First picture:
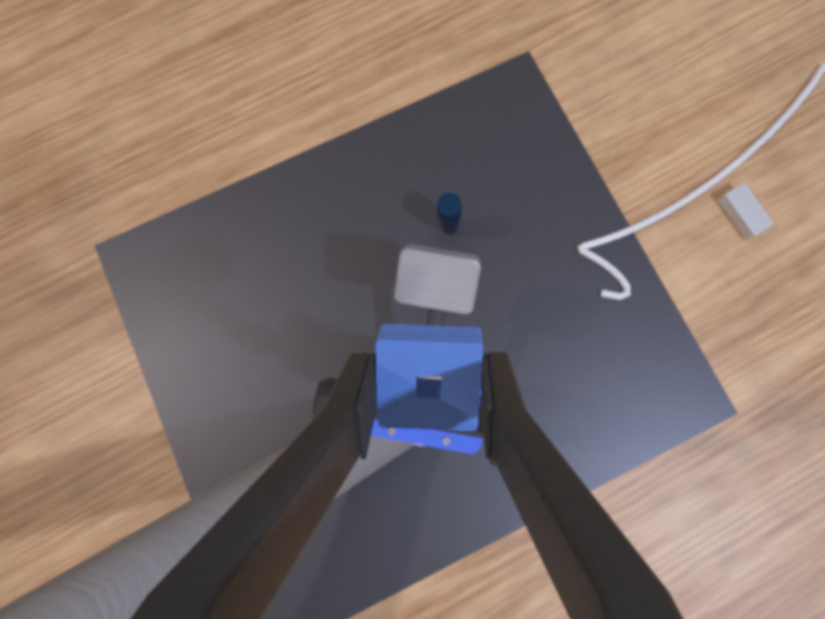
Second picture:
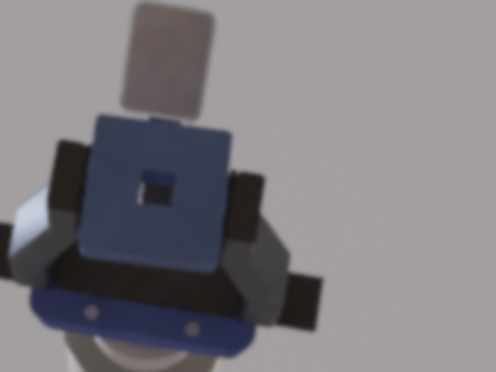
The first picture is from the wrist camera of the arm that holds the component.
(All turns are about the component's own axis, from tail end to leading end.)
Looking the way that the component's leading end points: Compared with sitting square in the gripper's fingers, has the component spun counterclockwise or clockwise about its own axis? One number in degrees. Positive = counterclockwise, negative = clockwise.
-3
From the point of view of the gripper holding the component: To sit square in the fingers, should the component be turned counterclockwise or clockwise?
Counterclockwise
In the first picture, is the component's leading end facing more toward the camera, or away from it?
Away
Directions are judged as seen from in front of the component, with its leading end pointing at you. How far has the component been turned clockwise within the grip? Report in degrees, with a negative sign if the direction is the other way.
-3
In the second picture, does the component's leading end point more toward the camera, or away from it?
Toward
